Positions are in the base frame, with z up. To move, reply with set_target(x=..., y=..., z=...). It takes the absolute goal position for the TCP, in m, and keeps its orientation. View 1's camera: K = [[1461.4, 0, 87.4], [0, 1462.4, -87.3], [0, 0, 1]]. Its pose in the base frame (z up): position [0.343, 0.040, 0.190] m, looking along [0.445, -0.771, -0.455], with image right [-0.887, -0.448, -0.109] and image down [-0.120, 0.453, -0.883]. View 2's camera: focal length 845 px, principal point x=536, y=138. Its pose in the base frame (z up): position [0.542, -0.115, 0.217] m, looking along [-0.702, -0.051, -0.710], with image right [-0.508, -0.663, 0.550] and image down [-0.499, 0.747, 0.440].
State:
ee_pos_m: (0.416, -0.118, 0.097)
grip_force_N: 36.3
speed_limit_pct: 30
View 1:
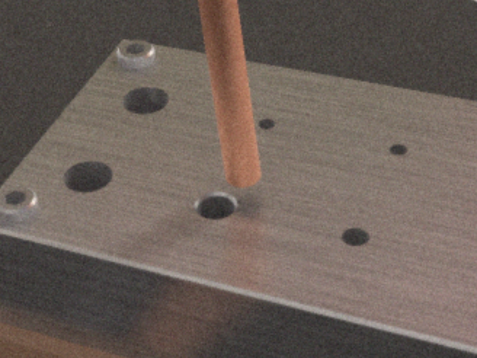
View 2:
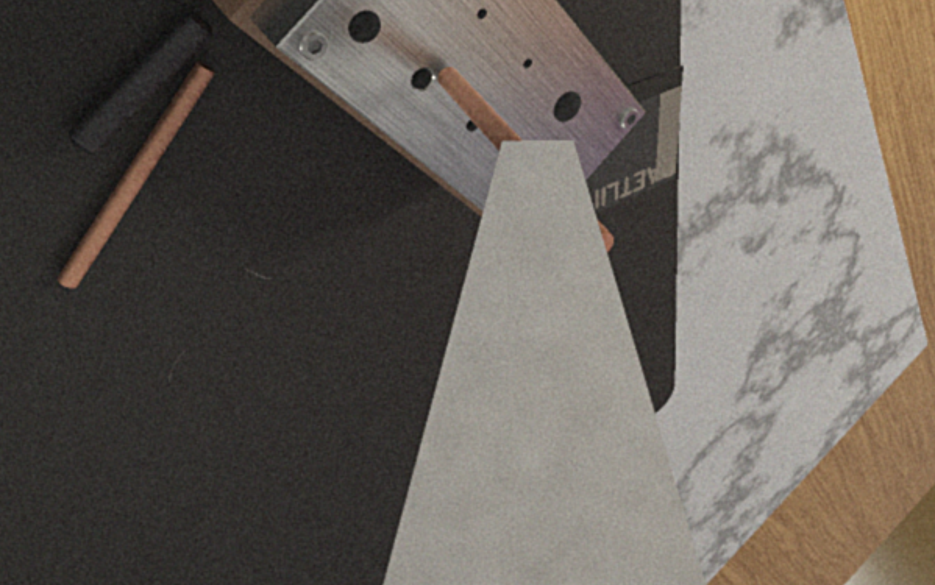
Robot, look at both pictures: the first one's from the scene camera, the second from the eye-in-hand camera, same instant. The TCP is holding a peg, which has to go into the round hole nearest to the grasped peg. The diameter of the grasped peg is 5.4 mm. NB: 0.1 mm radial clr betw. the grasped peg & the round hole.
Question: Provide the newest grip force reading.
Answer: 36.3 N

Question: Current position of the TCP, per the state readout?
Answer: (0.416, -0.118, 0.097)

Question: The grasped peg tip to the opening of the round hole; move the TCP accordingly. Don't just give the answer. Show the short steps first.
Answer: Now at (0.416, -0.118, 0.097)
Move by (0.003, 0.005, -0.003)
x: 0.416 + 0.003 = 0.419
y: -0.118 + 0.005 = -0.113
z: 0.097 - 0.003 = 0.094
=> set_target(x=0.419, y=-0.113, z=0.094)
